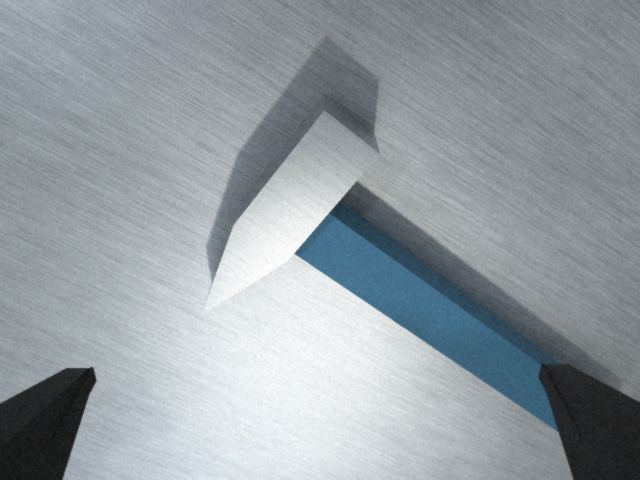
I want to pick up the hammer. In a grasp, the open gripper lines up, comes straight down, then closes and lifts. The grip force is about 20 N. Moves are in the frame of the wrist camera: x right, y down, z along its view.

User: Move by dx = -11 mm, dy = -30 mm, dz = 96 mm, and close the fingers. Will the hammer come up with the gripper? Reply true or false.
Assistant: false

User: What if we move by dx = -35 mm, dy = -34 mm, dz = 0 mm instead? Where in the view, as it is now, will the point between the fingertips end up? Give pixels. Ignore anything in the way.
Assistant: (162, 221)

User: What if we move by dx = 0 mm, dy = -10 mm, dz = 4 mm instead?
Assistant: (316, 326)

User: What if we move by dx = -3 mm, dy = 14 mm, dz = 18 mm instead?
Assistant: (305, 409)
